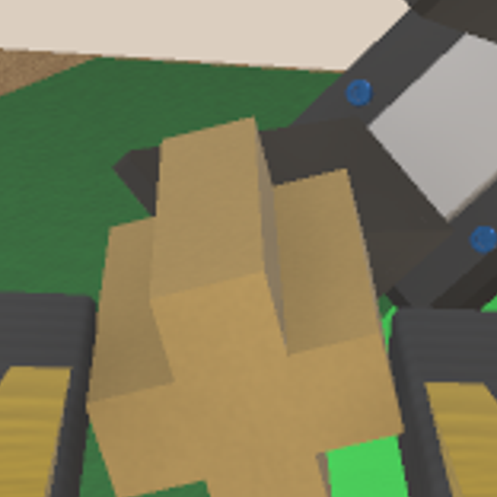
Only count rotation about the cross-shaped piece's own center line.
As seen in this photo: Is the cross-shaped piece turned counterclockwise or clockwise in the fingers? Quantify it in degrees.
Counterclockwise, 17°

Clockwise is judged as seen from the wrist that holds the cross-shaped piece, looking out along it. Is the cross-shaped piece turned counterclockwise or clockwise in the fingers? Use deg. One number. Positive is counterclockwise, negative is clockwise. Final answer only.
17

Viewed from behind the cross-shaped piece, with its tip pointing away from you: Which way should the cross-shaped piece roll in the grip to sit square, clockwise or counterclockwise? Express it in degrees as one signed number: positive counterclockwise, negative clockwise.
-17

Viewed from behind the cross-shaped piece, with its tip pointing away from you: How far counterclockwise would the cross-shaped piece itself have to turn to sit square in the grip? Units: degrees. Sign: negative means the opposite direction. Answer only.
-17
